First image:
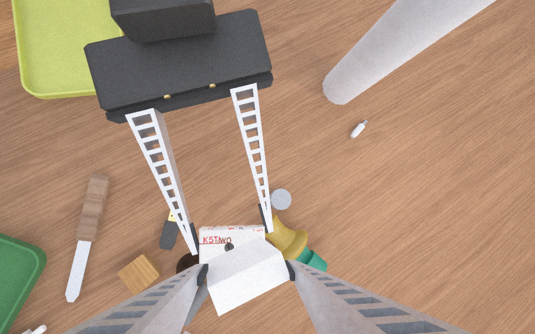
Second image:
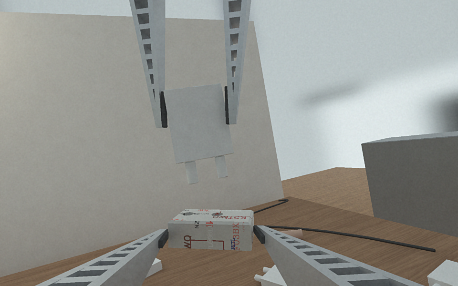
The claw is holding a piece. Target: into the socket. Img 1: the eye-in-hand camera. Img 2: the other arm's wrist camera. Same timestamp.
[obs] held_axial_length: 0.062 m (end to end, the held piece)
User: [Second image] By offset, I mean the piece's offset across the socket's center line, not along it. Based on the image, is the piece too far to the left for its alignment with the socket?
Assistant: No
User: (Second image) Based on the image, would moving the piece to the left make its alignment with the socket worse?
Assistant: No
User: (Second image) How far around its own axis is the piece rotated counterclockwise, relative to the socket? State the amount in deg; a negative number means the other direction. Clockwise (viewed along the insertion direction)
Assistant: +20.7
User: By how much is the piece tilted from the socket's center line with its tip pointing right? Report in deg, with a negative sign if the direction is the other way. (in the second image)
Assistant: +8.1
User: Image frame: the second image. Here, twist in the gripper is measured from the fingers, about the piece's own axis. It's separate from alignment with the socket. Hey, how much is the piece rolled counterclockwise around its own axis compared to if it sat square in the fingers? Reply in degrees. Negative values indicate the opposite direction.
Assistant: +20.6
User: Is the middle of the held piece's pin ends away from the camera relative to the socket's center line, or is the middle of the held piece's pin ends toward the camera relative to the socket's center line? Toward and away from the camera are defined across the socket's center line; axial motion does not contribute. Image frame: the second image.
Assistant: toward
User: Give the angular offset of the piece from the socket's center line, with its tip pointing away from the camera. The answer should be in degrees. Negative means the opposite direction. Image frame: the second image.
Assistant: -3.7
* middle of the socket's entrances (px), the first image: [242, 247]
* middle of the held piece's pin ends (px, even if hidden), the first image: [234, 253]
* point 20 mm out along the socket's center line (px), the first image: [242, 252]
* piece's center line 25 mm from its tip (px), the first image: [239, 262]
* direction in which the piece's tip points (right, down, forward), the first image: [-0.24, 0.09, 0.97]
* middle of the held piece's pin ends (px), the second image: [208, 180]
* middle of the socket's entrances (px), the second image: [202, 214]
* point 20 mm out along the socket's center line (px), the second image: [201, 183]
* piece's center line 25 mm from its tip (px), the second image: [202, 143]
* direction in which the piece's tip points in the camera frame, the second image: [0.18, 0.98, -0.06]
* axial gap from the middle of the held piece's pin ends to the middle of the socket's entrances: 22.1 mm
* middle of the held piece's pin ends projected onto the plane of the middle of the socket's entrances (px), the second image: [209, 214]
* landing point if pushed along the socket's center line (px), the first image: [235, 247]
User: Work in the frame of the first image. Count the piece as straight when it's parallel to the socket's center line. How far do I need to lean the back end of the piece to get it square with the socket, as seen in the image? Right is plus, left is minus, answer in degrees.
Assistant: -8.8°
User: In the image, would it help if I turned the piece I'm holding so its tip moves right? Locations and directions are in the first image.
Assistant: Yes
